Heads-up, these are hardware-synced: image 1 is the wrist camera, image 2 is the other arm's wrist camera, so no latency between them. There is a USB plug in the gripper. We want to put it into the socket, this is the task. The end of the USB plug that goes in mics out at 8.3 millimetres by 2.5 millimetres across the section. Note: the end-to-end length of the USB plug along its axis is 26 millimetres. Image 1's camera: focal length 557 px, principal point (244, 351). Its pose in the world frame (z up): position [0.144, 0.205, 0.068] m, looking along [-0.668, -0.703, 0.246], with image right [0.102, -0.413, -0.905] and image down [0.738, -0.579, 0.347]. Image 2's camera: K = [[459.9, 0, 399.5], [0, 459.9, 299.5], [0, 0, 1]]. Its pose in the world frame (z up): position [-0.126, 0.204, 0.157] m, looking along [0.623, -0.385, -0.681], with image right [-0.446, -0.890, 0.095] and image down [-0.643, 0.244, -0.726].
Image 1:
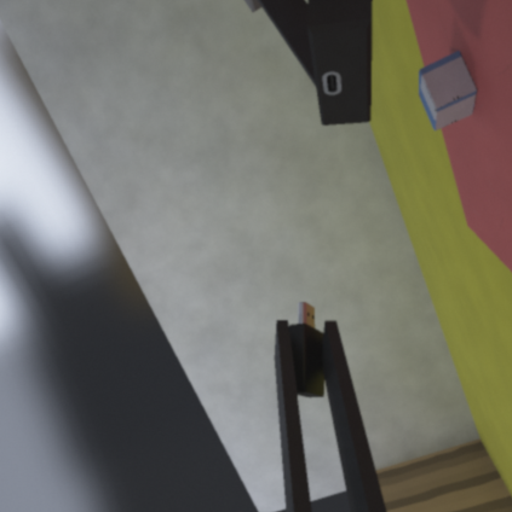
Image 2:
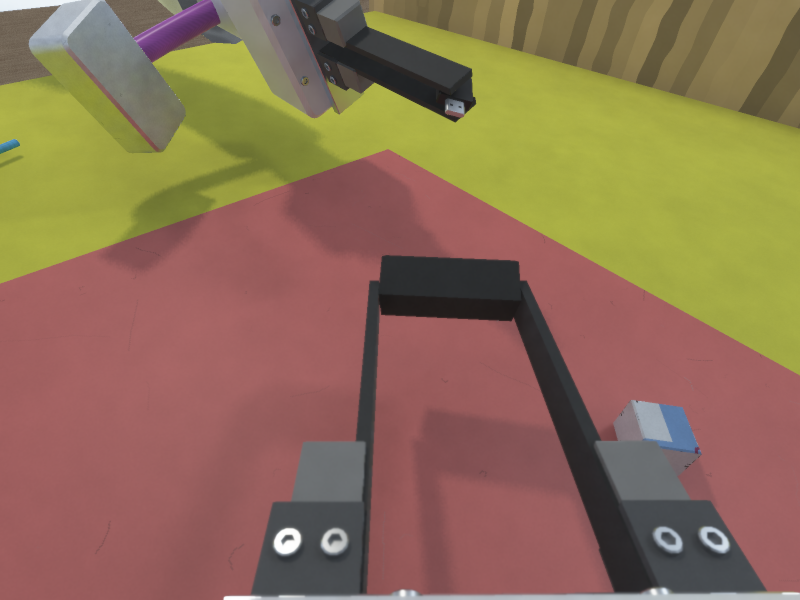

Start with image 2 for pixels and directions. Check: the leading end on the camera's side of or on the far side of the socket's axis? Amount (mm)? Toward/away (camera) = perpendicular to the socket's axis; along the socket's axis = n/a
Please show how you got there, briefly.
Image 2: leading end at (454, 113), socket at (447, 263)
Image 1: leading end at (306, 304), socket at (332, 83)
Let g be the gap along the axis, d the offset away from image 2's camera, and s the offset to the right in image 2
s ≈ 1.5 mm
In image 2 it looks 60.7 mm out along the axis: 0.85 g - 0.52 d = 60.7
In image 1 it looks -5.4 mm across the axis (right is positive): 1.0 d + 0.02 s = -5.4
Solving: g = 68.1 mm, d = -5.4 mm
Answer: camera's side, 5.4 mm
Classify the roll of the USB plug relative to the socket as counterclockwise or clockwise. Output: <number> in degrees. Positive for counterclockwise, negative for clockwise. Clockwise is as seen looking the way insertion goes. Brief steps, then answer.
Across its leading end, its midline runs from (445, 111) to (464, 116)
Matched to the socket, that would run from (444, 113) to (464, 114)
So it's rolled about 16° counterclockwise
Answer: 16
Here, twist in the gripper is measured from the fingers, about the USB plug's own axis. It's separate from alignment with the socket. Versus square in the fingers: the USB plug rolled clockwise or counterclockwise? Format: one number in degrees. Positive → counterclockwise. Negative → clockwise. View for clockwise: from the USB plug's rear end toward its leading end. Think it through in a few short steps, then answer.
Across its leading end, its midline runs from (445, 111) to (464, 116)
Square in the fingers, that would run from (444, 115) to (464, 112)
So it's rolled about 29° counterclockwise
Answer: 29
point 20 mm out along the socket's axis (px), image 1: (330, 145)
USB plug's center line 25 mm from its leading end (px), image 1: (307, 392)
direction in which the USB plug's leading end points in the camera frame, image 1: [0.01, -0.98, 0.18]
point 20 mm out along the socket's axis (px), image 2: (448, 217)
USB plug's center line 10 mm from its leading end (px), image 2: (454, 97)
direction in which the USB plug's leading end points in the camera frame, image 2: [-0.04, 0.87, -0.48]
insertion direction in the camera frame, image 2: [-0.06, 0.89, -0.45]
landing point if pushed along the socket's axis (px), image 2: (452, 255)
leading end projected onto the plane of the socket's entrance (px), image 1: (313, 87)
